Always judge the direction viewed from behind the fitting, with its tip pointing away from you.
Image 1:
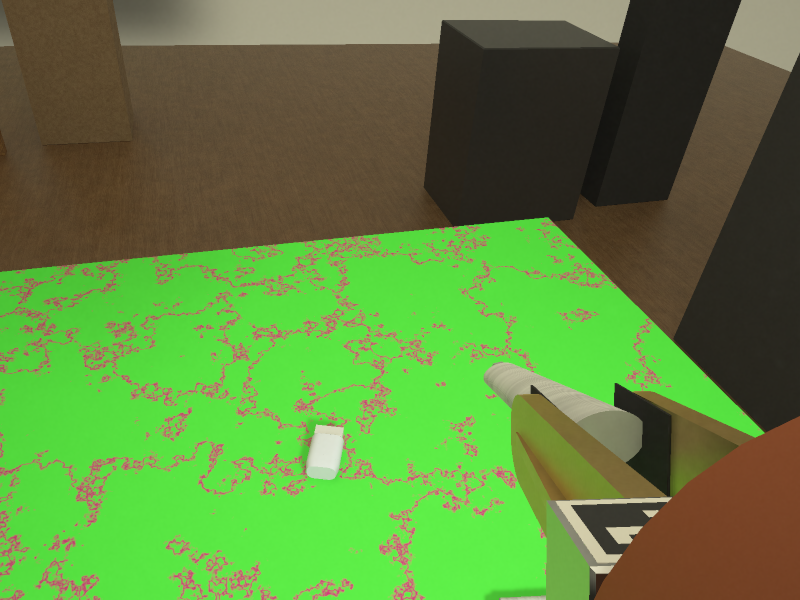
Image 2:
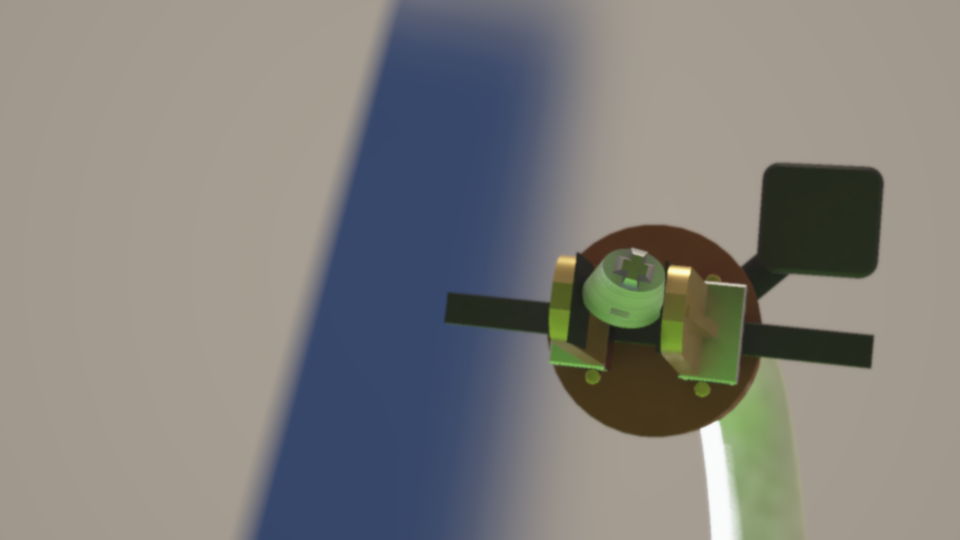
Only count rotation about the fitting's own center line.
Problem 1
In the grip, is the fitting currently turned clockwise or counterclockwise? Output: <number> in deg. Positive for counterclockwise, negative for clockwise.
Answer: 9
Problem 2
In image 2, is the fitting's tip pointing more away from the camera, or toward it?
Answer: Toward
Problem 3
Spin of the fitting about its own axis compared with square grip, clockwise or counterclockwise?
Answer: Counterclockwise
